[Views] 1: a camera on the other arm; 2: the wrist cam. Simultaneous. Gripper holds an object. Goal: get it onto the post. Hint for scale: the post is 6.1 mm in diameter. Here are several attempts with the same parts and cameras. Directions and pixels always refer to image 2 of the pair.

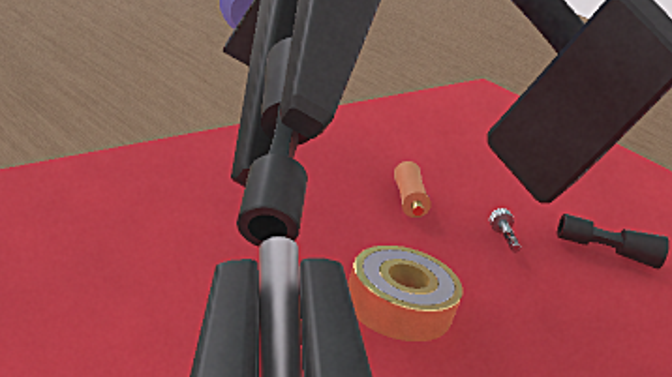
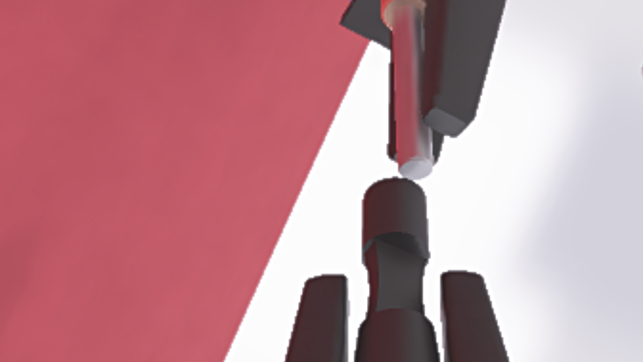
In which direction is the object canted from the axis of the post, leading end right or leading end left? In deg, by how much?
0°

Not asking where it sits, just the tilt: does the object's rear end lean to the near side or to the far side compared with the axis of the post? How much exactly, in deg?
10° to the near side
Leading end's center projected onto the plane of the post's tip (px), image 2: [393, 171]
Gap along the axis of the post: 6.1 mm

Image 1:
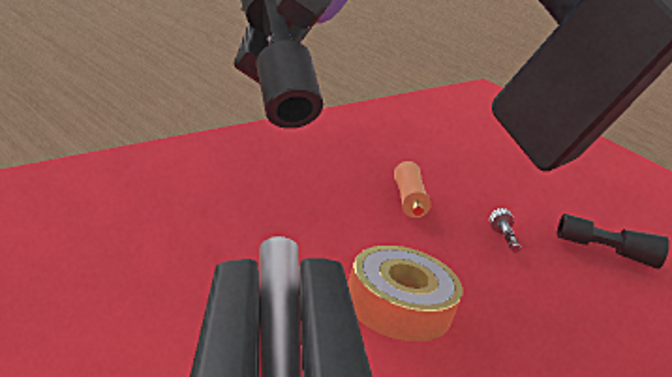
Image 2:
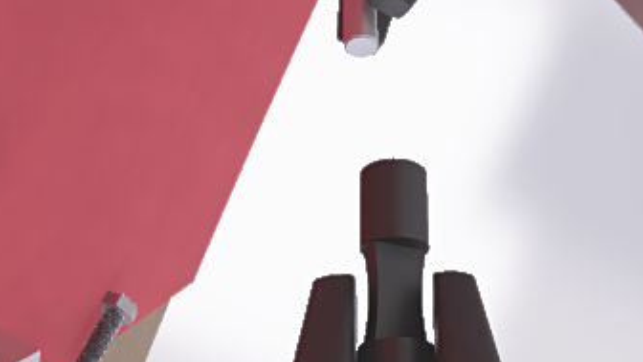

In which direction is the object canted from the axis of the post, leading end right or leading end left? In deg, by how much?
1° right

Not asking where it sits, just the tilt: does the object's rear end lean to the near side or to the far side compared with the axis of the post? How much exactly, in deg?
8° to the far side

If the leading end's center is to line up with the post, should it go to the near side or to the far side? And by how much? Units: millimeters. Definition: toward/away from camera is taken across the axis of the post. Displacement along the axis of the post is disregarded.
1.1 mm to the far side
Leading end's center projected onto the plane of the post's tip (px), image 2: [386, 42]
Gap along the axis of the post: 27.7 mm

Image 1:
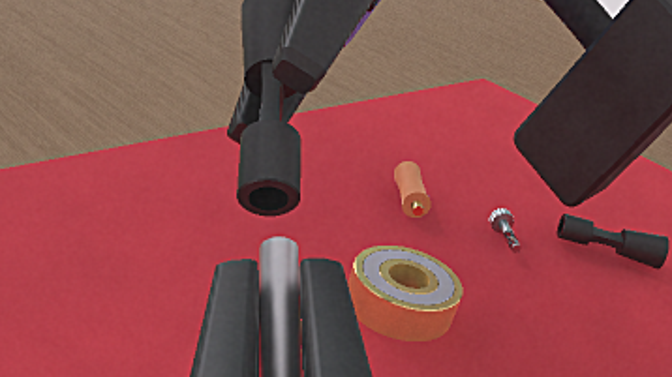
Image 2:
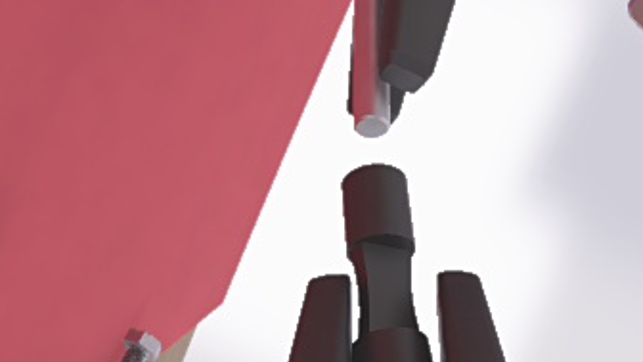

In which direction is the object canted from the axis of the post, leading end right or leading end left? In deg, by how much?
4° left

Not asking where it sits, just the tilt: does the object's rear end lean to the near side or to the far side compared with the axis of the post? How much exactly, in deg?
0°

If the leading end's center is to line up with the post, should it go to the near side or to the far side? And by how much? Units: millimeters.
1.9 mm to the near side
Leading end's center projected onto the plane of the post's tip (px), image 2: [373, 135]
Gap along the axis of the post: 9.0 mm
